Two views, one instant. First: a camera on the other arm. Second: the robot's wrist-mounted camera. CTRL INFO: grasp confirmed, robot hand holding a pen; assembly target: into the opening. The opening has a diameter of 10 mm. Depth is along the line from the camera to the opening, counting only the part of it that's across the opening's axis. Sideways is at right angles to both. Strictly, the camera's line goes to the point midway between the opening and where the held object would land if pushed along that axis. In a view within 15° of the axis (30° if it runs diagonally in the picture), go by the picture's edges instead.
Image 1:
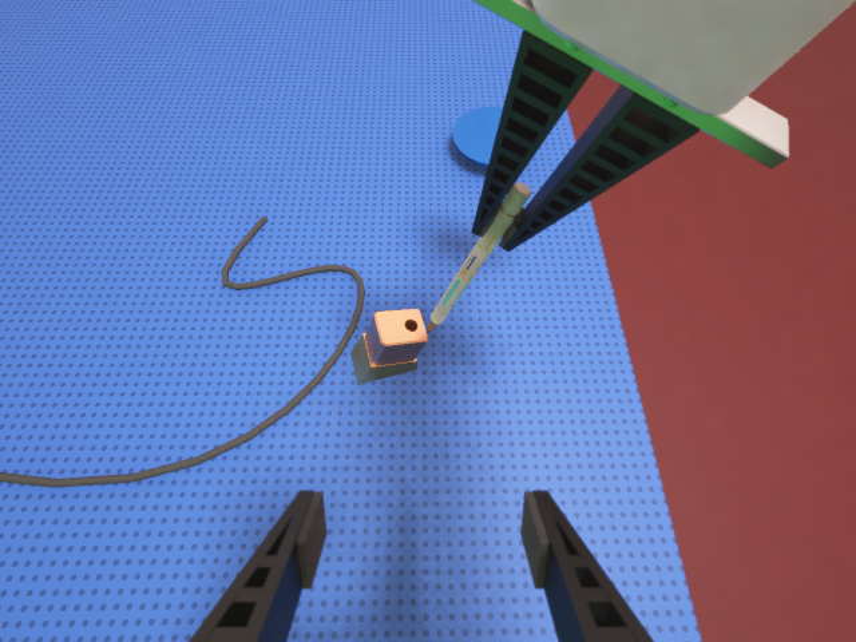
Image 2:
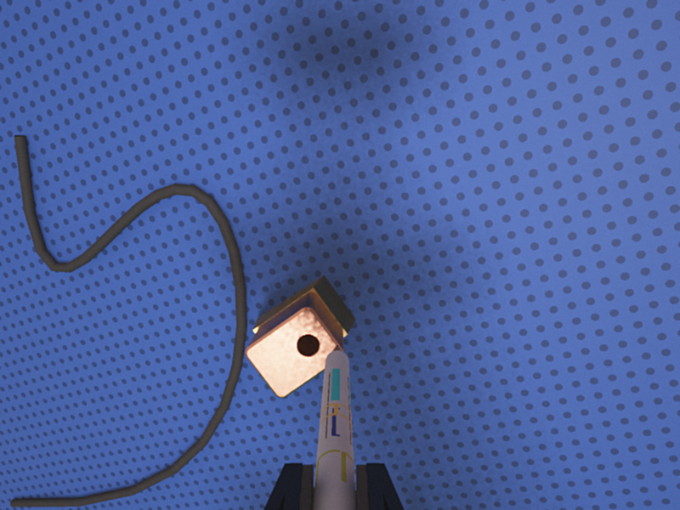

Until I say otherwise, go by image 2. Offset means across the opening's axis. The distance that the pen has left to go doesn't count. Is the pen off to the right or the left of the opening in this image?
The right
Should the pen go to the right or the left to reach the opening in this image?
The left
